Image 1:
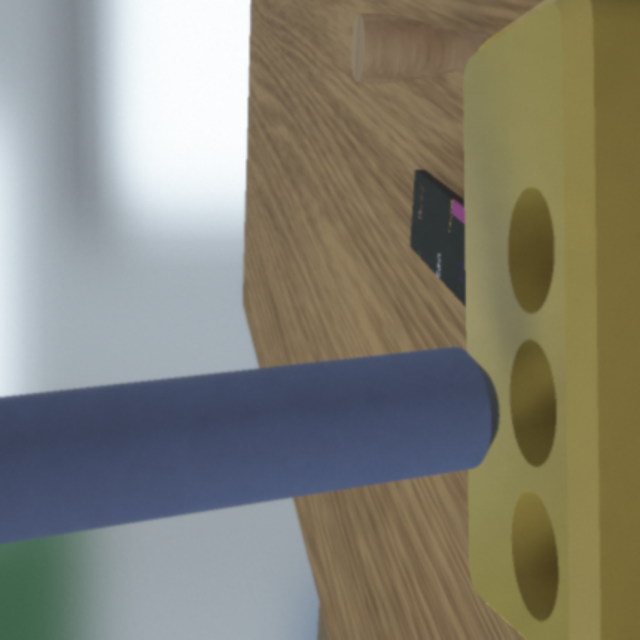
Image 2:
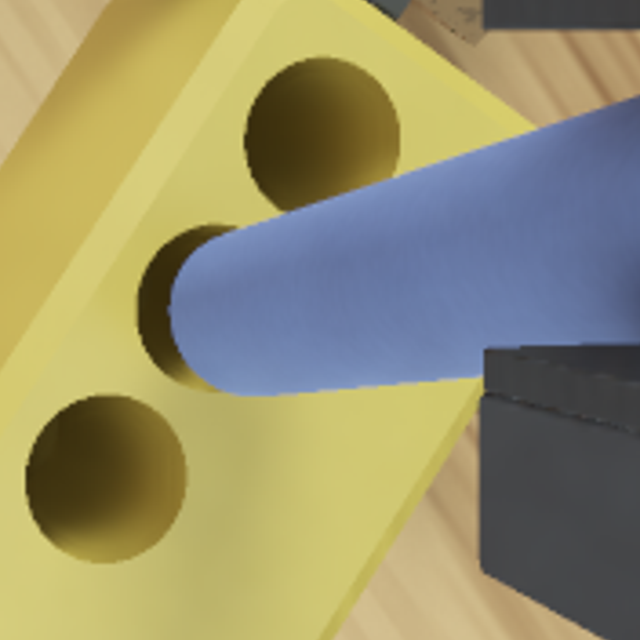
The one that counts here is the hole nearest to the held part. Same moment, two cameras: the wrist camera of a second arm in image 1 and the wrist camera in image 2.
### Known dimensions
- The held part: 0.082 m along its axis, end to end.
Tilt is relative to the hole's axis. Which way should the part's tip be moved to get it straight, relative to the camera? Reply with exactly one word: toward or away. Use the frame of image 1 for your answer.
toward
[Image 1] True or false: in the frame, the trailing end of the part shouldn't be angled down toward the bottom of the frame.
True
